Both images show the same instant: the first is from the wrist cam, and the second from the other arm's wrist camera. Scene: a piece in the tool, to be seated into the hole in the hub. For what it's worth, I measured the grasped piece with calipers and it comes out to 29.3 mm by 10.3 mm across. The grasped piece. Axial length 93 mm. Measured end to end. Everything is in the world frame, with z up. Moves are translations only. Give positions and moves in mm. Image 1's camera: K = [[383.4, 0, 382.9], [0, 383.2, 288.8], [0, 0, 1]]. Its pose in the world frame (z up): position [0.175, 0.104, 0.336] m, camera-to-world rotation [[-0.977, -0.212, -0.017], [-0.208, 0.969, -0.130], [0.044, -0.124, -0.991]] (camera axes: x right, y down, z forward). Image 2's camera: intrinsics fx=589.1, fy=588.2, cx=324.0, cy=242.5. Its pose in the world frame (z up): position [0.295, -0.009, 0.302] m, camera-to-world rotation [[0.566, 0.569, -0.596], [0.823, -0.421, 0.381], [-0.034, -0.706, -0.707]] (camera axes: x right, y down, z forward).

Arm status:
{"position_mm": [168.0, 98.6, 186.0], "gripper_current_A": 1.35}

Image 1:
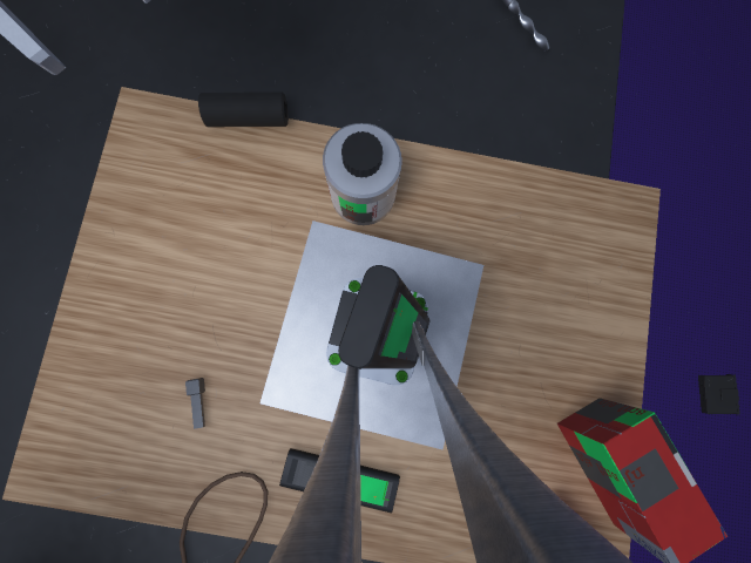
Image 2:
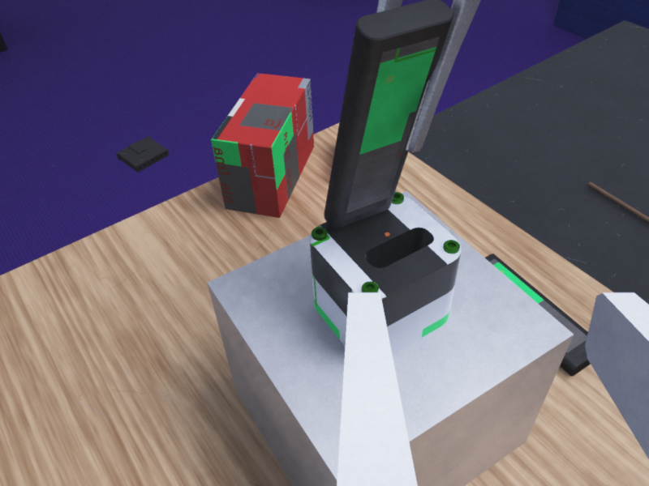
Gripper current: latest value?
1.35 A
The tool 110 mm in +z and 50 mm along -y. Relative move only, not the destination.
[0.0, -50.0, 110.0]
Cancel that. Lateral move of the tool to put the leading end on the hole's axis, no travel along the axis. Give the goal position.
[192.6, 100.8, 186.0]
